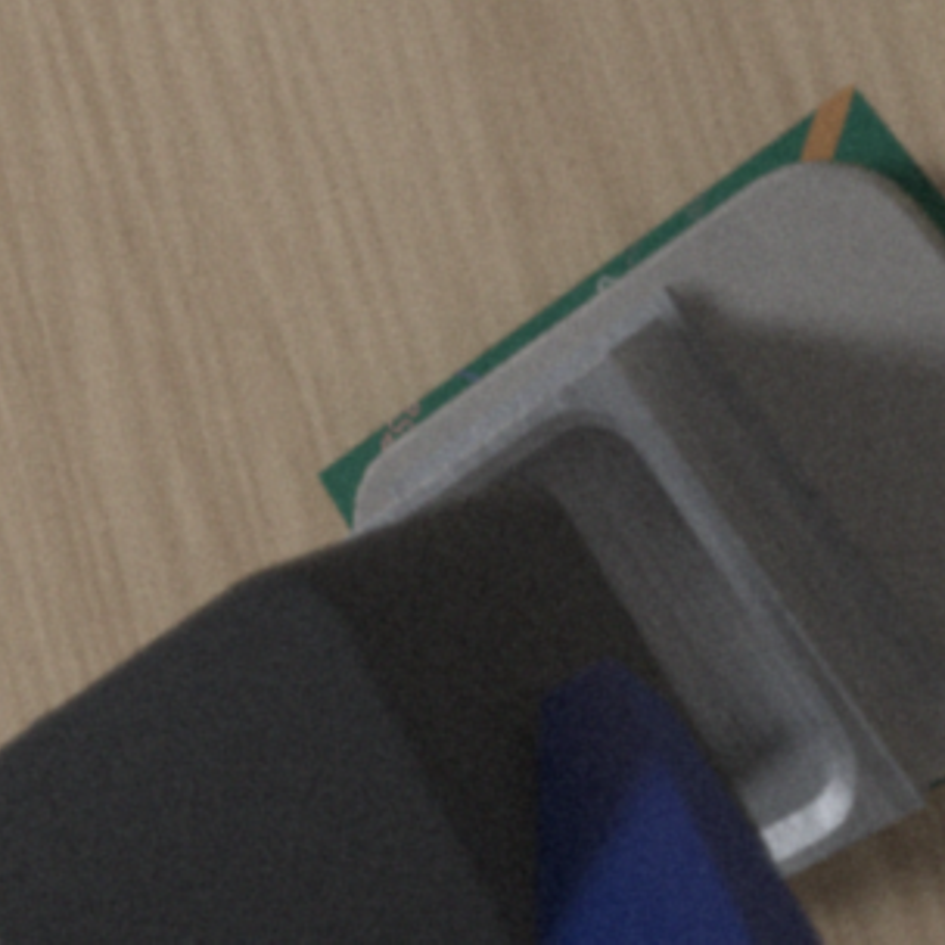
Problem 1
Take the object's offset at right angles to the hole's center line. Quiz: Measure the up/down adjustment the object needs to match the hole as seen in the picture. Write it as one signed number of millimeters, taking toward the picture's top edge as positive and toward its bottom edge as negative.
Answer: -1.0 mm
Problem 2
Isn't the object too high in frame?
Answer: Yes
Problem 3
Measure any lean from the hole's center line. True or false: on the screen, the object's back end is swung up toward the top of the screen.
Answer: True
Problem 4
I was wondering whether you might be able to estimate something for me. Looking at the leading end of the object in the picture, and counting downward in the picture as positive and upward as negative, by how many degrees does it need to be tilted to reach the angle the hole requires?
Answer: -10°
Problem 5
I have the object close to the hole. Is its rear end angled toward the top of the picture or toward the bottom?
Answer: Top
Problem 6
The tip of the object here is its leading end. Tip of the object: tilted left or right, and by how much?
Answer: Left by 2°
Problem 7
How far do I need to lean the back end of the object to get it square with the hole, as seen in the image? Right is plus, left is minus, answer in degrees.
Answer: -2°
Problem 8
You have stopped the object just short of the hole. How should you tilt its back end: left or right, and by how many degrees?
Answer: Left, 2°
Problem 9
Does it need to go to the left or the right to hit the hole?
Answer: right
